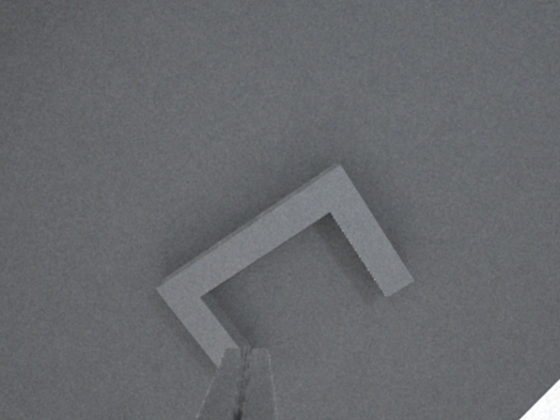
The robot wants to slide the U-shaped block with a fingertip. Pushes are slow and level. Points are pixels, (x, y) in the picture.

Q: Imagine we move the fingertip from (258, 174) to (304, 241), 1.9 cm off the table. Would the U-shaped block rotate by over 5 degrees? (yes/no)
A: yes
